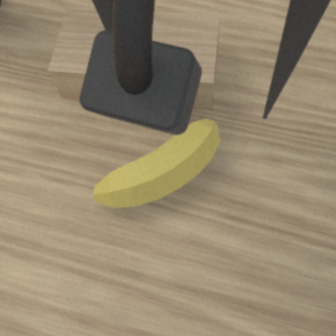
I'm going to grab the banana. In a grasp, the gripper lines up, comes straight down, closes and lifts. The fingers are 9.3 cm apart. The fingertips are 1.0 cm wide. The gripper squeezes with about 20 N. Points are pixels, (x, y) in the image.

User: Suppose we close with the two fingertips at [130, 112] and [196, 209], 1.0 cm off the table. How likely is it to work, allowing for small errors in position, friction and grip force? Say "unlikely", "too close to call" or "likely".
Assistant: likely
